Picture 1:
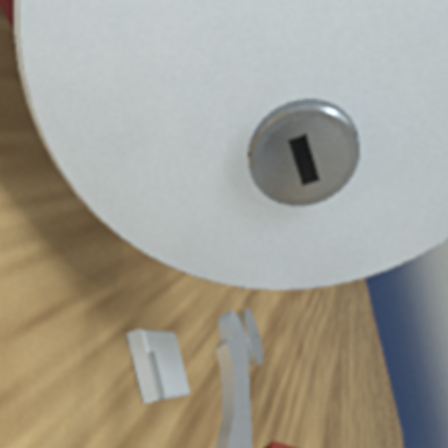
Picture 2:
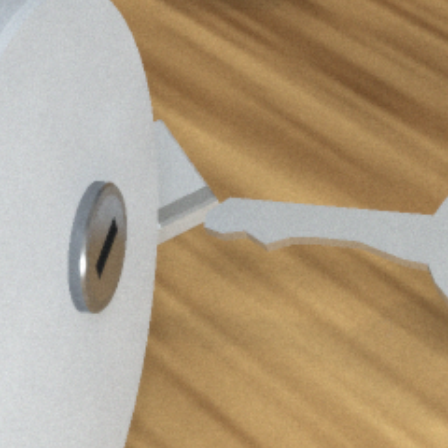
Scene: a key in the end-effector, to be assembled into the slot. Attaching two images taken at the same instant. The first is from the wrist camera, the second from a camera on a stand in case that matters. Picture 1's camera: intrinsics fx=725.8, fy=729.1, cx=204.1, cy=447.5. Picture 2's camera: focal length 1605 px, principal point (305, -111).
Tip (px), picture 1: (229, 316)
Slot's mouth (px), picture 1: (304, 160)
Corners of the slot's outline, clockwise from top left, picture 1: (287, 139), (306, 133), (320, 180), (302, 186)
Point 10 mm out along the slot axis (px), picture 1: (309, 200)
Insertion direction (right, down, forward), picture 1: [0.00, -0.81, 0.58]
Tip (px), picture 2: (206, 223)
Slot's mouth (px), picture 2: (106, 247)
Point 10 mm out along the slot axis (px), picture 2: (177, 254)
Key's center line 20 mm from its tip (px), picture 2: (335, 235)
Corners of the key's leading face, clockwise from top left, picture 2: (207, 212), (210, 219), (206, 234), (203, 226)
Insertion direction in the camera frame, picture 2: [-0.97, -0.04, 0.22]
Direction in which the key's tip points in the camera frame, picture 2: [-0.97, -0.04, 0.22]
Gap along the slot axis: 5.4 mm
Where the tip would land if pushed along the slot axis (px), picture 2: (172, 220)
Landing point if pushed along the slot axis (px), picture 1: (229, 295)
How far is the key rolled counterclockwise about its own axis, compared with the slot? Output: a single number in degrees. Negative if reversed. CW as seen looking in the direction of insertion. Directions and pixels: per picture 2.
12.5
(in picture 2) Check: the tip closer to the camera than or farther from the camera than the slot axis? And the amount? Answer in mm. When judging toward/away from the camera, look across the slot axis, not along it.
29.7 mm farther
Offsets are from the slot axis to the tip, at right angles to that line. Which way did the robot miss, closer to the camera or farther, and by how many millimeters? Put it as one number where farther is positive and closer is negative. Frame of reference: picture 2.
+29.7 mm
